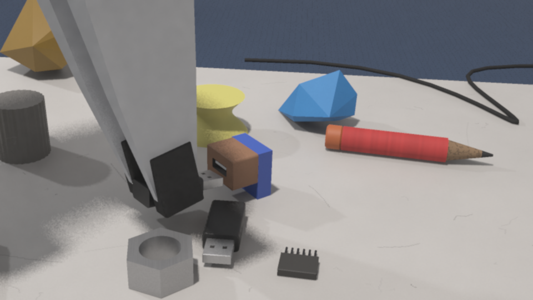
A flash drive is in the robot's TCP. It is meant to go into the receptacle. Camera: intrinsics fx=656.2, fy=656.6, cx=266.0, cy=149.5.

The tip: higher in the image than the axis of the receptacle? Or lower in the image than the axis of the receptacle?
Lower
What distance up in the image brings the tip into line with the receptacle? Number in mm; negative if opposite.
4.4
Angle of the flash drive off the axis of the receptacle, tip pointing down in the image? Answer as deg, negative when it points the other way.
4
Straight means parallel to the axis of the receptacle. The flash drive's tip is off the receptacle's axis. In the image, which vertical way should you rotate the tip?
Up
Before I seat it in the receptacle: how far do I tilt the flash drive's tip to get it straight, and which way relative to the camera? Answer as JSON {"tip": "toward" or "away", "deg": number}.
{"tip": "toward", "deg": 4}
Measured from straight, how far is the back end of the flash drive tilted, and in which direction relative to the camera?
4°, toward the camera
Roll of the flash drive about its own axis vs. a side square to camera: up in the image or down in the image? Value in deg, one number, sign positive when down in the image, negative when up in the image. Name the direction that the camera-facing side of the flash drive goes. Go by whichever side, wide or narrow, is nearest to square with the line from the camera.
25
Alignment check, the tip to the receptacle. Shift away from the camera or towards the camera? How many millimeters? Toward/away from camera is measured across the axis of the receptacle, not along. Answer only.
1.1 mm away
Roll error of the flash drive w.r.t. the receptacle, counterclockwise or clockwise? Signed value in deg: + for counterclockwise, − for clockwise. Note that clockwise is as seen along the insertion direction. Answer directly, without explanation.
6
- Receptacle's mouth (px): (219, 167)
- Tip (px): (216, 177)
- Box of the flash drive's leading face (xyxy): [209, 169, 223, 186]
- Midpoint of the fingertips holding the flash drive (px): (166, 195)
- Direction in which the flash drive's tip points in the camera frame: [0.79, -0.15, 0.59]
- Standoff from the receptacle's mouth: 3.8 mm
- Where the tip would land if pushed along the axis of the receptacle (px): (223, 175)
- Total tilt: 6 deg
